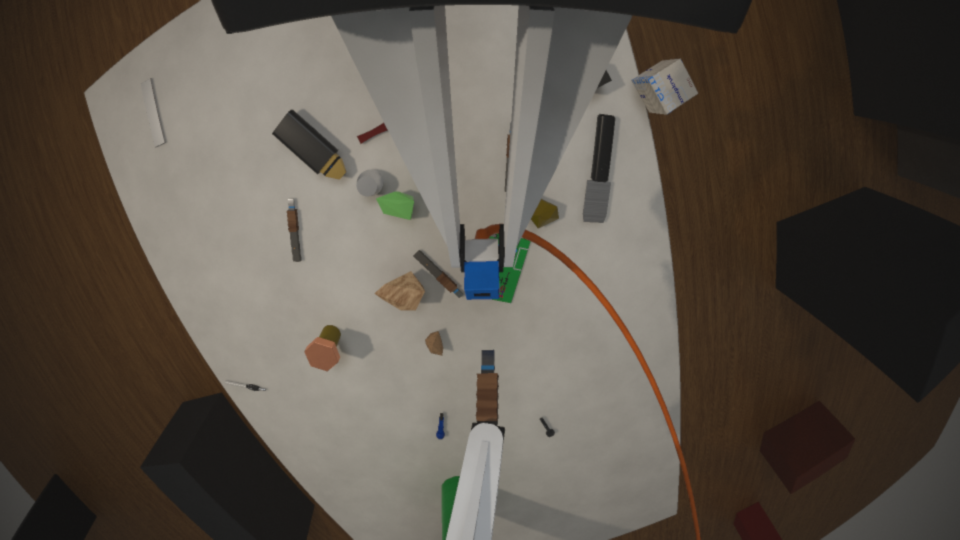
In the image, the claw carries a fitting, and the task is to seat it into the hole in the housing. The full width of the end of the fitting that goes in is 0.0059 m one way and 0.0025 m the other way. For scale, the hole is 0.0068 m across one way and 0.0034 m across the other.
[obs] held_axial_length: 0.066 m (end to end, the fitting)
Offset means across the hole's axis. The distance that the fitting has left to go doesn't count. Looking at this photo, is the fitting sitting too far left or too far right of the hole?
It's sitting too far right.

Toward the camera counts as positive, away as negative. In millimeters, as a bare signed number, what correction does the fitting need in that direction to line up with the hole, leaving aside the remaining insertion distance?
33.0
